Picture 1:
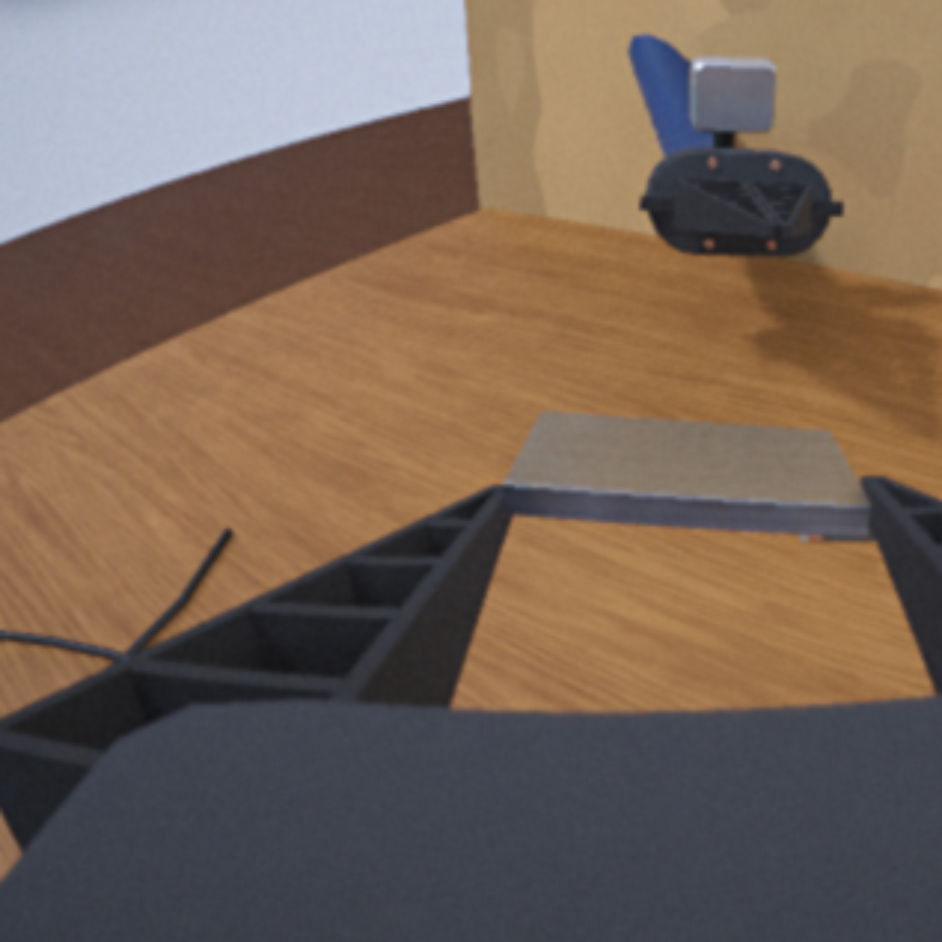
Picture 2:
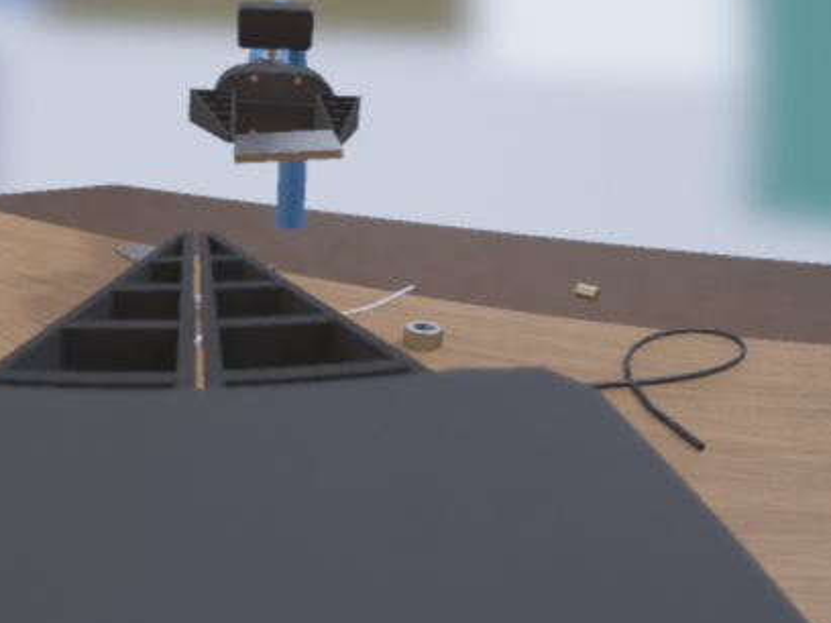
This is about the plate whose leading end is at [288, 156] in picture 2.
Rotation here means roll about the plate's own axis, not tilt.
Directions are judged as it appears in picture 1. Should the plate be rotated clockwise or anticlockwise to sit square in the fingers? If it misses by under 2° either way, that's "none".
Anticlockwise
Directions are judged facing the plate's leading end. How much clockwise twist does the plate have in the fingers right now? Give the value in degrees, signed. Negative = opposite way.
-5
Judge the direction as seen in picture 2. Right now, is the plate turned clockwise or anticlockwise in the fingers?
Anticlockwise
